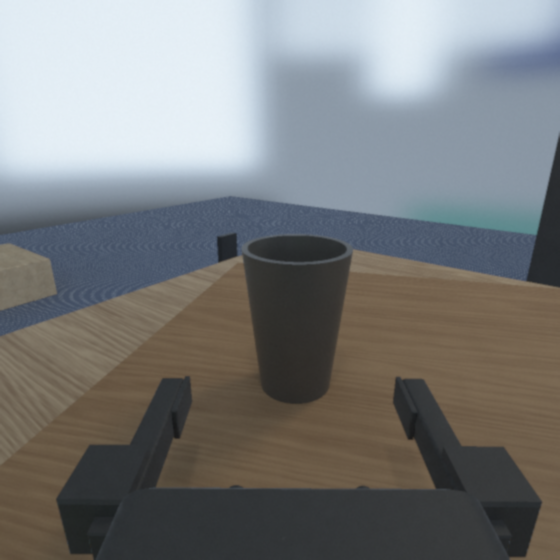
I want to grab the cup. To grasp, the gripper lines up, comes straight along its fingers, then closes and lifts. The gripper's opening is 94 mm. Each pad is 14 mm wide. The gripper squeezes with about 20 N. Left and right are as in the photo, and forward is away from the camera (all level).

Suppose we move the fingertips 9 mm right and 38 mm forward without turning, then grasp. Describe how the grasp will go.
The fingers miss it, and close on air.

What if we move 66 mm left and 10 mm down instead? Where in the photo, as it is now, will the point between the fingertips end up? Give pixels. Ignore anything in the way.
(153, 406)

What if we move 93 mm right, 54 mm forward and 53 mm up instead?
(460, 247)

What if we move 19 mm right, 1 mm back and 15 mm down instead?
(331, 416)

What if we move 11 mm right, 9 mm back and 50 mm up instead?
(321, 297)

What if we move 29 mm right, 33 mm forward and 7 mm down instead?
(343, 363)

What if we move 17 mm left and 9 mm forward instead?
(257, 377)

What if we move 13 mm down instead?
(292, 412)

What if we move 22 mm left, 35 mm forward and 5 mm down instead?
(249, 358)
